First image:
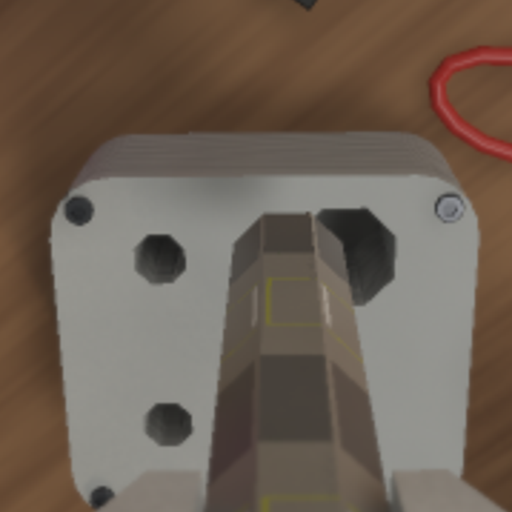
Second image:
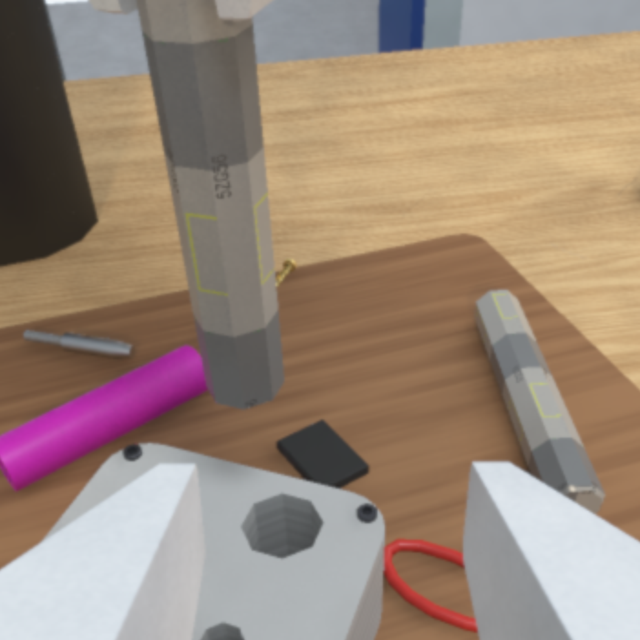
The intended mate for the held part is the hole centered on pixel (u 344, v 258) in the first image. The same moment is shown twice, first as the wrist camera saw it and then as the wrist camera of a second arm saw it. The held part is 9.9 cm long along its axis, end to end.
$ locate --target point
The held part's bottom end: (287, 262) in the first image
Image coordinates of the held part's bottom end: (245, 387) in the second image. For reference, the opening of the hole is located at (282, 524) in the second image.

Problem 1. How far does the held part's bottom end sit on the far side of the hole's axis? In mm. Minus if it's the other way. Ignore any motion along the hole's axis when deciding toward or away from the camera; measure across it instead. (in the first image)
-11

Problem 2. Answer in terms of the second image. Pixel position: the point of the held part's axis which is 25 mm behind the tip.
(232, 288)

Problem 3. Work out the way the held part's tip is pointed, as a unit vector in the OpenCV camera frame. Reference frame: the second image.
[0.04, 0.74, 0.67]

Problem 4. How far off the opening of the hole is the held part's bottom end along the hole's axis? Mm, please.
31 mm

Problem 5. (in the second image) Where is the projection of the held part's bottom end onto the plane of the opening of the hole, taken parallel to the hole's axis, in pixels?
(259, 484)

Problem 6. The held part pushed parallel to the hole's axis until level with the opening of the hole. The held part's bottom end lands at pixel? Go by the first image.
(285, 204)
